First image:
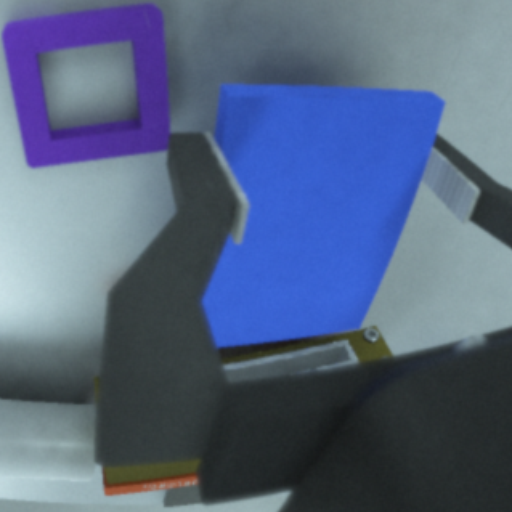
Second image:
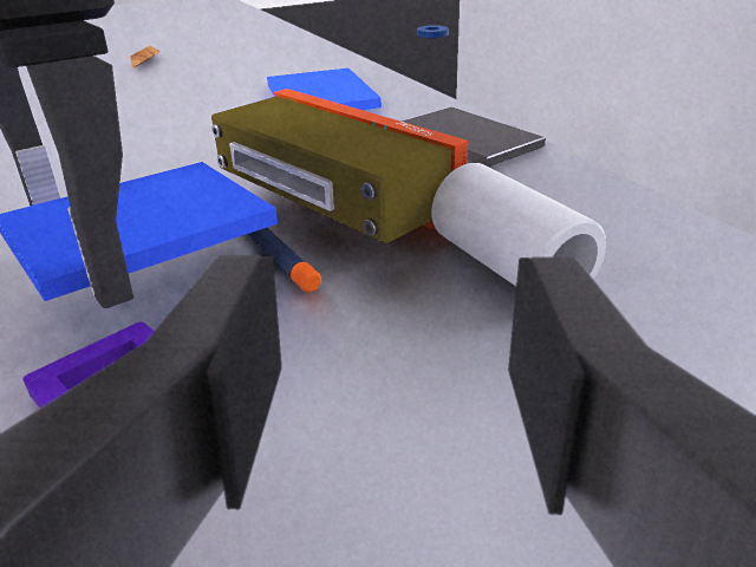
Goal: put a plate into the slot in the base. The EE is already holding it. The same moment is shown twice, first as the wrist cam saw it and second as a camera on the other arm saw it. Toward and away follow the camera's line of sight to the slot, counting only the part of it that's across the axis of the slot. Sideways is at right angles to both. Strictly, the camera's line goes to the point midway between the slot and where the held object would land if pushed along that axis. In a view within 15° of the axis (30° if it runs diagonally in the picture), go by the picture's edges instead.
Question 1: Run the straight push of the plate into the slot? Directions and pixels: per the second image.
No. Tilt the plate's tail end 4° toward the bottom of the picture and 5° to the near side, pivoting on its leading end. Then guide it straight in.
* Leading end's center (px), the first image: [275, 333]
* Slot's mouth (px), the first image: [268, 370]
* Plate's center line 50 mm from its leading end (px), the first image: [319, 196]
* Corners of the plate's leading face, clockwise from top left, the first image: [182, 334], [352, 315], [359, 328], [186, 350]
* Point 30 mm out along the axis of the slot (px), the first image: [281, 307]
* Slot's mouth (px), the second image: [276, 175]
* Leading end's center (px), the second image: [237, 190]
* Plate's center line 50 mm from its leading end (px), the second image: [104, 229]
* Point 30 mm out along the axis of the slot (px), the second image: [210, 199]
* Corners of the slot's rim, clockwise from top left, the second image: [233, 149], [323, 187], [325, 204], [235, 164]
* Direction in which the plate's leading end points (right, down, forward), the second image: [0.78, -0.34, 0.52]
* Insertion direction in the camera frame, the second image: [0.71, -0.40, 0.58]
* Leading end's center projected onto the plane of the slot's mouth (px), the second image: [276, 175]
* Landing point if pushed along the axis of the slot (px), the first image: [268, 369]
